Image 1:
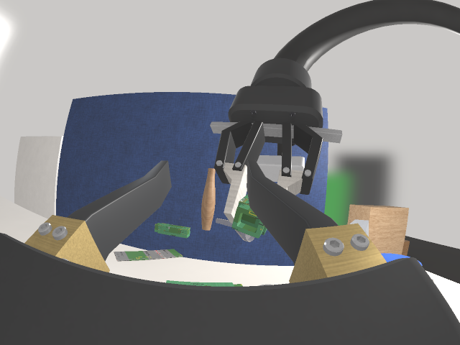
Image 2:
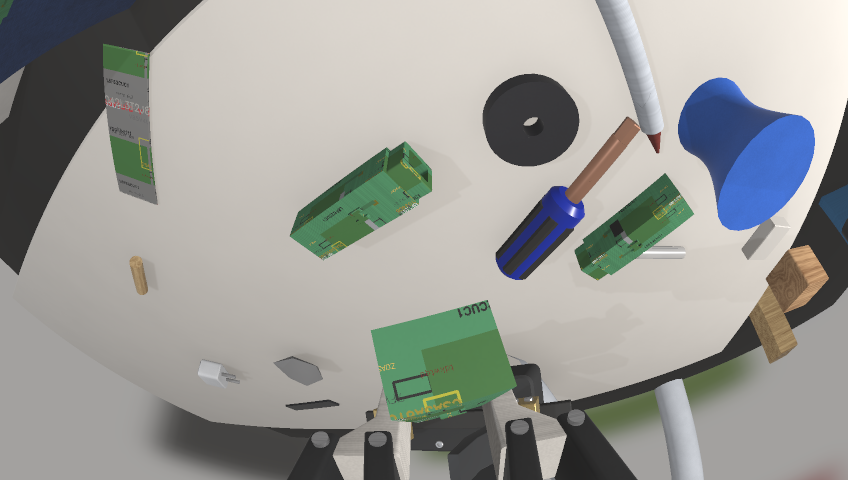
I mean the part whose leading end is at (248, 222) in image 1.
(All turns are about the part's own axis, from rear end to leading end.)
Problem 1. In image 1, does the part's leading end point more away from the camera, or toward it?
toward
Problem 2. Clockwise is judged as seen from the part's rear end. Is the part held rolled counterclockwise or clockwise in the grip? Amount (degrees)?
10° counterclockwise
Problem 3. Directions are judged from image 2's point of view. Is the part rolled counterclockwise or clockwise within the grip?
counterclockwise
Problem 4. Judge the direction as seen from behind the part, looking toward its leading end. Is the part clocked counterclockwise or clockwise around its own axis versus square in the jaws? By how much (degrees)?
10° counterclockwise
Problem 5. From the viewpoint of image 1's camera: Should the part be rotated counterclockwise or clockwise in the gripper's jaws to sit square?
counterclockwise
